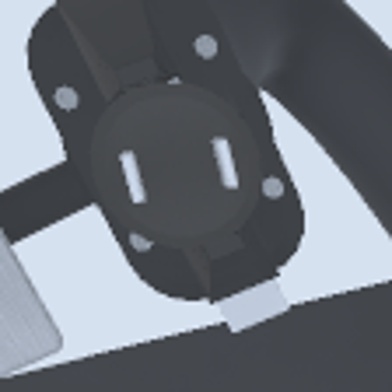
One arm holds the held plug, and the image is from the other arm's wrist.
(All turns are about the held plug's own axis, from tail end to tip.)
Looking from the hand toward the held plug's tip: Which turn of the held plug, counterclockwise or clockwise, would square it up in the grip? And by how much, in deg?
clockwise, 12°
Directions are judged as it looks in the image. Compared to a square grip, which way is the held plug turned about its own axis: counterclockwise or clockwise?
clockwise
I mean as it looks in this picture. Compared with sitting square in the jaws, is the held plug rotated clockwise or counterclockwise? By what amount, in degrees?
clockwise, 12°
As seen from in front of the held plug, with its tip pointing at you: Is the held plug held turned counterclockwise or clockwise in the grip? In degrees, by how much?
clockwise, 12°
